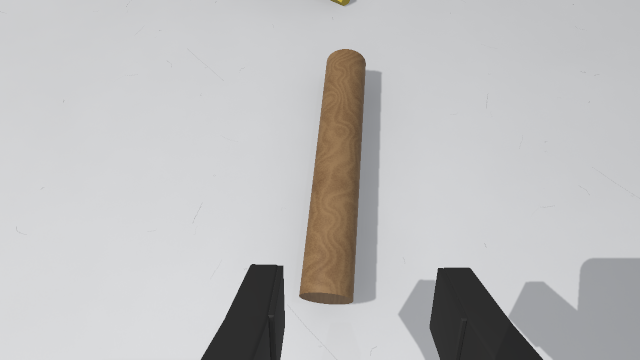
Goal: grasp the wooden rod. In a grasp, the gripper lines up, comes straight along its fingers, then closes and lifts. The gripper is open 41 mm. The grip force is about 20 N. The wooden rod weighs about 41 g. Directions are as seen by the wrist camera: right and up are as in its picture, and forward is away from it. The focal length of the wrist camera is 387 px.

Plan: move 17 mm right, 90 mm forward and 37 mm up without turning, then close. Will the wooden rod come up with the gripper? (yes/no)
no

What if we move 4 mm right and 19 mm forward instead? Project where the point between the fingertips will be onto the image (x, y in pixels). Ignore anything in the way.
(363, 279)

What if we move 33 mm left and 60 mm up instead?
(239, 78)

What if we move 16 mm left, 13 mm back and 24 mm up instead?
(298, 212)

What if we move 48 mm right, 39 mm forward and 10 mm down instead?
(476, 291)

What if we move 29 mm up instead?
(358, 193)

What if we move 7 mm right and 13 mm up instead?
(384, 249)
